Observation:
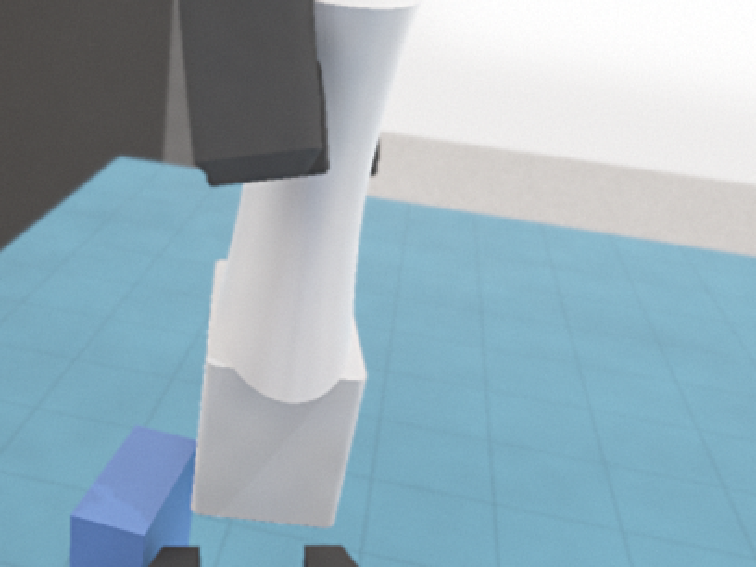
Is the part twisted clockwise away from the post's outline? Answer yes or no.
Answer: No
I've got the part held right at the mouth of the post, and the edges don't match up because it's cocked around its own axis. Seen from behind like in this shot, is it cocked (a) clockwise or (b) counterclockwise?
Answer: b
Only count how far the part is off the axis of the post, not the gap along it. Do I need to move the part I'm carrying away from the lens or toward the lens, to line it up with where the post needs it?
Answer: I need to move it toward the lens.
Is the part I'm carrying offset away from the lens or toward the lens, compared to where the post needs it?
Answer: It's offset away from the lens.
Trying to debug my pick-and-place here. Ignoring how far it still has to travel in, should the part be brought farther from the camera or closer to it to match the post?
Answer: Closer
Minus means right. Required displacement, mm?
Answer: 16.0 mm
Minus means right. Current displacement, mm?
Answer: -16.0 mm
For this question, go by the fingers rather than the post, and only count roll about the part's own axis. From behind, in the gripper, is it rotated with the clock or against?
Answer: against
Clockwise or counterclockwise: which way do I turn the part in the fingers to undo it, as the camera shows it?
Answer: clockwise
